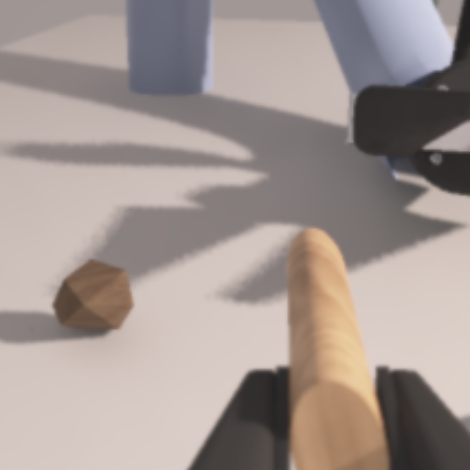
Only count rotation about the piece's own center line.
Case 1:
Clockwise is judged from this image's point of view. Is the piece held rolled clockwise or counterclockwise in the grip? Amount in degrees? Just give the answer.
counterclockwise, 12°

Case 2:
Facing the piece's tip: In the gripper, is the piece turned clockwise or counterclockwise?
clockwise
